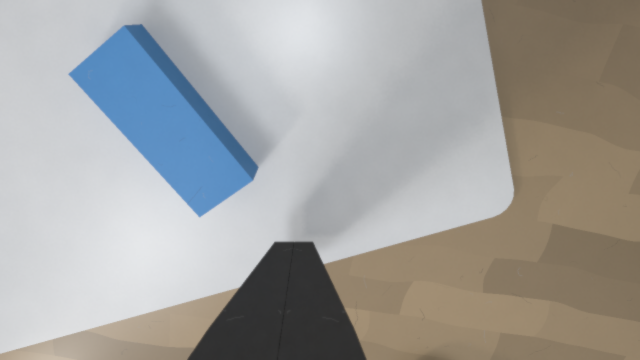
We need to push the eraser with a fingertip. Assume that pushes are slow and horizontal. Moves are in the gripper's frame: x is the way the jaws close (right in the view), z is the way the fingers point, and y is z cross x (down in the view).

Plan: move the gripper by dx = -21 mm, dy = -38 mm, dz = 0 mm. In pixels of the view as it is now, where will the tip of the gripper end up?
(230, 156)

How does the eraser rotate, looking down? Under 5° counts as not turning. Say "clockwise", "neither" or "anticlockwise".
anticlockwise

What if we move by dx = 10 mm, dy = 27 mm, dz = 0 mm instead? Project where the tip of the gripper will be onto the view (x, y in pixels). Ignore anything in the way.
(320, 314)

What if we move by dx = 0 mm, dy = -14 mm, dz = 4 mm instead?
(294, 214)

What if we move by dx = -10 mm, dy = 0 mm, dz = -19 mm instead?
(261, 285)
